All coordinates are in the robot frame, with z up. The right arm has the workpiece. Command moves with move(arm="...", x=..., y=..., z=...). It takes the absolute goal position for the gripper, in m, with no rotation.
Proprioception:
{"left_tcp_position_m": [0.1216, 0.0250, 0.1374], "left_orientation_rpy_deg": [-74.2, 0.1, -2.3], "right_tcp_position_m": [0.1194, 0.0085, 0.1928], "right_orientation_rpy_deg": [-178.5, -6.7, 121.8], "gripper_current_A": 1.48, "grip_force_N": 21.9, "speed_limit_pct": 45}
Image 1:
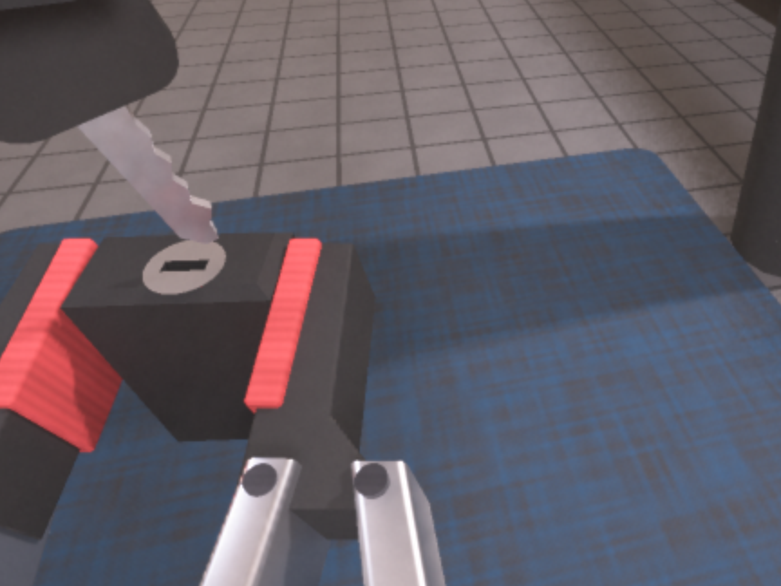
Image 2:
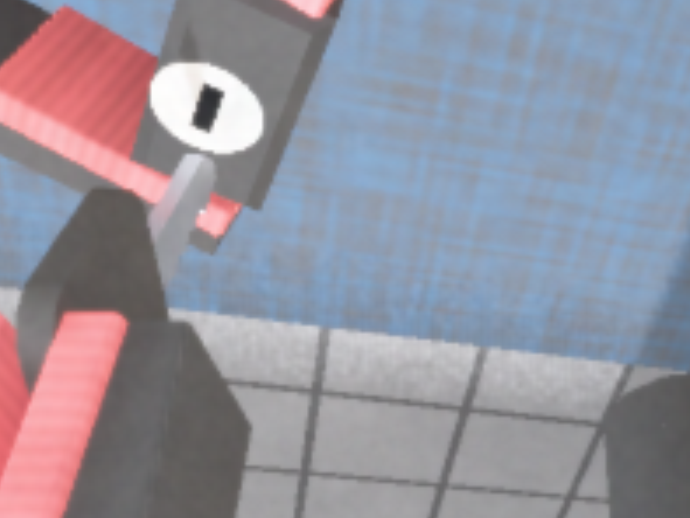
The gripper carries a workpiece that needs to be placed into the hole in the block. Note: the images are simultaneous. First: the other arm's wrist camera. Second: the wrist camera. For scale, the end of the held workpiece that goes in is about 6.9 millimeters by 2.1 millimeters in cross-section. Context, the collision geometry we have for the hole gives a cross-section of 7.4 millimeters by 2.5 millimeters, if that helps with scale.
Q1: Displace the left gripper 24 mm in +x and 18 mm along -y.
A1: move(arm="left", x=0.1456, y=0.0070, z=0.1374)
